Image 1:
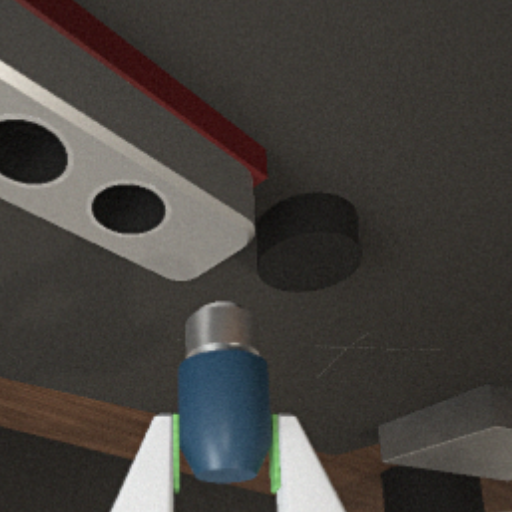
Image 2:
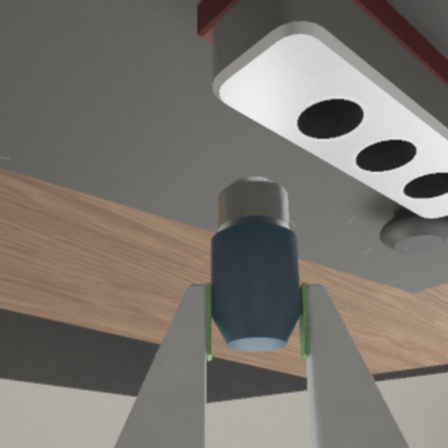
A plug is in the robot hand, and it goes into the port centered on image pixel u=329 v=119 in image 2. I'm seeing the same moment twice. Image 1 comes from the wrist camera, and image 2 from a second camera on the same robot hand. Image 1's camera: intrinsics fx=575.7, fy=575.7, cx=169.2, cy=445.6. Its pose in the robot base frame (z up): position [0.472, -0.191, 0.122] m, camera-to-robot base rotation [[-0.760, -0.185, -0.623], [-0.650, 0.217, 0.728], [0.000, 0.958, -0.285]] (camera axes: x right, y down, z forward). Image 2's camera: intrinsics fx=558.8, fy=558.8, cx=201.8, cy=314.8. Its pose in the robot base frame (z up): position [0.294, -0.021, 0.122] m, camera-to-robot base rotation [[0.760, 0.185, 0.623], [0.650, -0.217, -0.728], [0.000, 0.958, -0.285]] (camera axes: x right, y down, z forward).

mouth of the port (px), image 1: (128, 210)
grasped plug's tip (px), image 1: (221, 314)
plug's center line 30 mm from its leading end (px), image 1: (224, 435)
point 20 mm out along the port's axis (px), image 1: (127, 284)
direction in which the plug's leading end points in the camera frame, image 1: [0.00, -0.96, 0.29]
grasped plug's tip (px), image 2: (252, 189)
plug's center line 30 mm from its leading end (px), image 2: (255, 305)
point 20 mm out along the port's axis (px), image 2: (335, 186)
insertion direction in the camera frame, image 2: [0.00, -0.96, 0.29]
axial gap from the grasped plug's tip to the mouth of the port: 24 mm
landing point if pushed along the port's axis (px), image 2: (249, 104)
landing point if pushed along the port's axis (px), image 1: (218, 227)

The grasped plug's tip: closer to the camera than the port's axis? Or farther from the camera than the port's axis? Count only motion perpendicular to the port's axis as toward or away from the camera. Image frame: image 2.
closer

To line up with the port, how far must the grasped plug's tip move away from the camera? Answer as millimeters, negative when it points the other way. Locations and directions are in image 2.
10

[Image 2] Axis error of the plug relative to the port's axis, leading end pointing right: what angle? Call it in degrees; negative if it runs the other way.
0

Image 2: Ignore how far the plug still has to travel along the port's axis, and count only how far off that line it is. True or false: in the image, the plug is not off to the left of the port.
False

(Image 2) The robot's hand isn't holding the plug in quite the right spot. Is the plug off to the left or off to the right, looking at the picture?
It's off to the left.
